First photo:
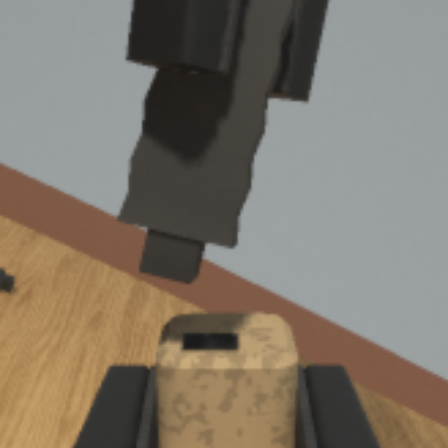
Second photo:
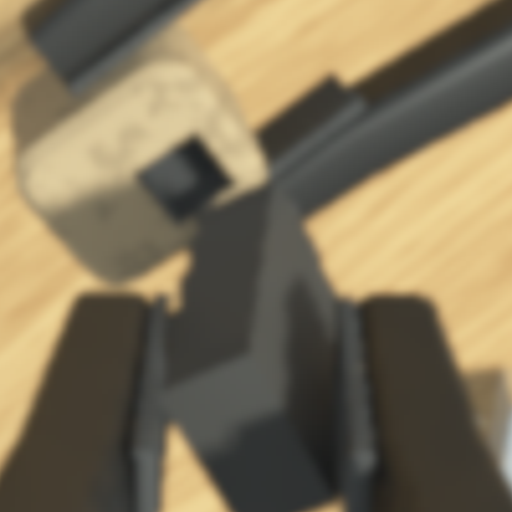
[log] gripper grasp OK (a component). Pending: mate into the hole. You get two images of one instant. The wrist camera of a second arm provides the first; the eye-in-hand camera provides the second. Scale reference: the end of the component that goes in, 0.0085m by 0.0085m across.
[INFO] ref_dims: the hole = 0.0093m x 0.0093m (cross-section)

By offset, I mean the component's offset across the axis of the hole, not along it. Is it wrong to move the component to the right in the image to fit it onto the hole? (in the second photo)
Yes
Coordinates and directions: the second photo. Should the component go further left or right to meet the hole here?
left
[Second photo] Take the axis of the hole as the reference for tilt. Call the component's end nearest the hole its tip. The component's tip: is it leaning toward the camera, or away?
away
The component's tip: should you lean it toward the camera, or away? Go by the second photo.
toward
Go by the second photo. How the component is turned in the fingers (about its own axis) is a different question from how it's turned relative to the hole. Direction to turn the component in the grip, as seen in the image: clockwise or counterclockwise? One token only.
clockwise
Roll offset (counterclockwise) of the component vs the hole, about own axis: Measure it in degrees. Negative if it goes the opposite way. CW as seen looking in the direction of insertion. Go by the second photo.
-6
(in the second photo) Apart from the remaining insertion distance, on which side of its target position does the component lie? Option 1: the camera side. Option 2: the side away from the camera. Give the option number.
2
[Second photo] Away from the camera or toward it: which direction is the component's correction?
Toward the camera.
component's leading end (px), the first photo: (168, 275)
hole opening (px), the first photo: (210, 341)
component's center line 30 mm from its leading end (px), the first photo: (212, 92)
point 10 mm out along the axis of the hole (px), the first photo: (210, 285)
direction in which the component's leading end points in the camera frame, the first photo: [-0.23, 0.94, 0.24]
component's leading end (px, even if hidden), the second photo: (274, 238)
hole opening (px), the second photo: (186, 179)
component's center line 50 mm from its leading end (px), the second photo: (247, 449)
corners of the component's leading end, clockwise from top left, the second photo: (228, 224), (289, 196), (320, 253), (260, 280)
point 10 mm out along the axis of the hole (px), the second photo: (197, 216)
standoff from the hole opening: 13.3 mm
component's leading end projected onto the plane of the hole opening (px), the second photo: (255, 188)
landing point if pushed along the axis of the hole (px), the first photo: (170, 353)
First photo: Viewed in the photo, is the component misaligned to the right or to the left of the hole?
Left
